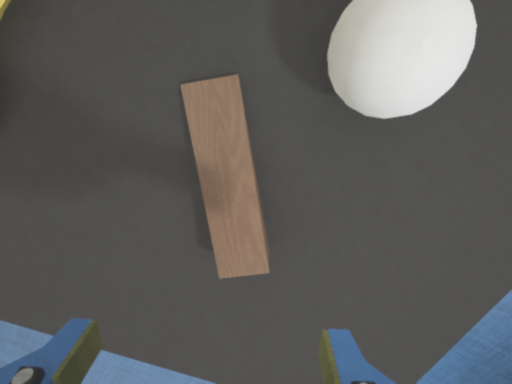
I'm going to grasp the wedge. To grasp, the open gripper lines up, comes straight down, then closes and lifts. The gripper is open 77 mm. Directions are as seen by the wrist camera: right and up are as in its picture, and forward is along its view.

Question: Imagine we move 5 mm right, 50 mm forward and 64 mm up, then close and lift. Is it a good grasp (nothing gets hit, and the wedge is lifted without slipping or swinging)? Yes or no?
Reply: No

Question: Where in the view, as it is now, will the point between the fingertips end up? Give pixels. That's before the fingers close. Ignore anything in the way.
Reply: (234, 167)

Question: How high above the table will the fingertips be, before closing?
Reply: 12 mm
